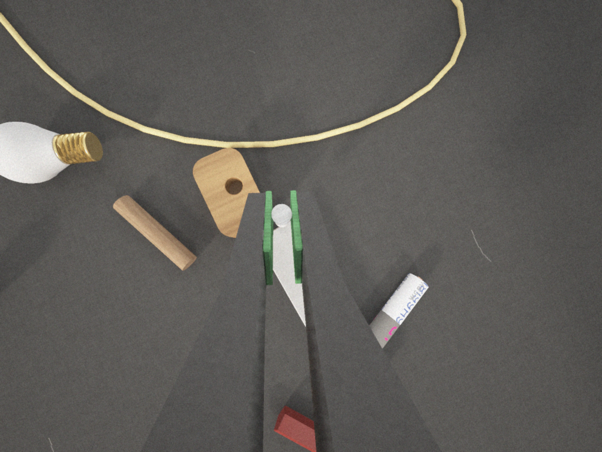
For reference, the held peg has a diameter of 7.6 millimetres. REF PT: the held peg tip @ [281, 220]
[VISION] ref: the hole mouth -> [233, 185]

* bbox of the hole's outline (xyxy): [224, 177, 242, 194]
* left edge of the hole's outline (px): [224, 185]
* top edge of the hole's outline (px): [233, 177]
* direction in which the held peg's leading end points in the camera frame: [-0.08, 0.01, 1.00]
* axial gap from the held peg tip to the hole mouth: 3 mm
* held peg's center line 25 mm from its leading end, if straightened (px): [281, 215]
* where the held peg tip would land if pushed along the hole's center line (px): [281, 220]
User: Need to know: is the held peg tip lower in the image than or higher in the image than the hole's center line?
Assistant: lower
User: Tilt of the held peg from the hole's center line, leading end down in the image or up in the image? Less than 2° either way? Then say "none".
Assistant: up
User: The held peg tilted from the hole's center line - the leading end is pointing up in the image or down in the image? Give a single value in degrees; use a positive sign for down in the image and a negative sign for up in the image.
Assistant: -3
